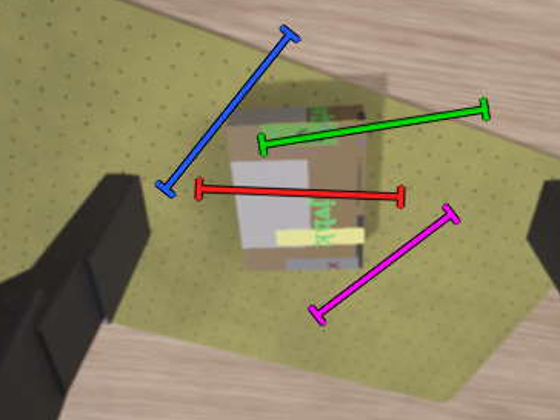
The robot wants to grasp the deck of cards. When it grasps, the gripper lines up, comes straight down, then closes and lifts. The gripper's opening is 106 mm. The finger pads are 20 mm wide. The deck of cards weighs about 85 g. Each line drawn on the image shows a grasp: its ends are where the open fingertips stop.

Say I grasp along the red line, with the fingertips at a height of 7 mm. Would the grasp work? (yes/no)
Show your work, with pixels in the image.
Open fingertips: [199, 188] and [400, 196]
Way in: clear.
The fingers overlap it by 11 mm from their tips.
Width at the pads: 65 mm
Once gripped, the pads press on it about 5° from head-on.
Weight: about 85 g
Center of mass: [300, 193], 1 mm horizontally from the middle of where it's gripped
The pads can hold that.
Answer: yes
